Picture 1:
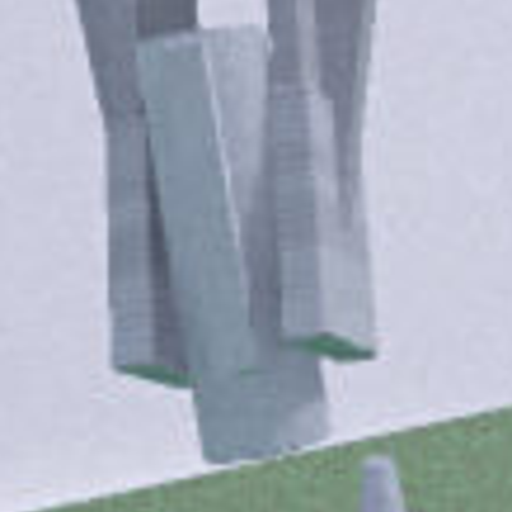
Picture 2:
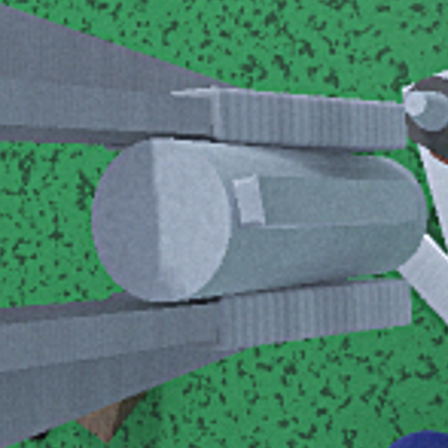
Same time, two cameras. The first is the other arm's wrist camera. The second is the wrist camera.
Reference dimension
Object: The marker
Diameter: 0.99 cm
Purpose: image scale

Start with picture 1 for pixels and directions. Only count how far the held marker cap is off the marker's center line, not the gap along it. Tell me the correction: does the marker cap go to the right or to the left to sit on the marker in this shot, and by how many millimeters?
To the right, 11 millimeters

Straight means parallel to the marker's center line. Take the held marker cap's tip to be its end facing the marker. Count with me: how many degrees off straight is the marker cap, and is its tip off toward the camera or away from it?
2 degrees, toward the camera.

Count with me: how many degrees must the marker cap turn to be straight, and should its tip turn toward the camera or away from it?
2 degrees, away from the camera.

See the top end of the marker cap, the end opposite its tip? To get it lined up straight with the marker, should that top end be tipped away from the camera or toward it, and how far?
Toward the camera, 2 degrees.

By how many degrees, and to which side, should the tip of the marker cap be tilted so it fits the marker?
5° to the left

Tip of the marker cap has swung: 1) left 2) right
2

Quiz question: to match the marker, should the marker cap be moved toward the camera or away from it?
Toward it

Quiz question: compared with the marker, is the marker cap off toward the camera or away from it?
Away from it

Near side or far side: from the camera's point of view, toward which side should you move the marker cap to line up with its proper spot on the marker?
Near side
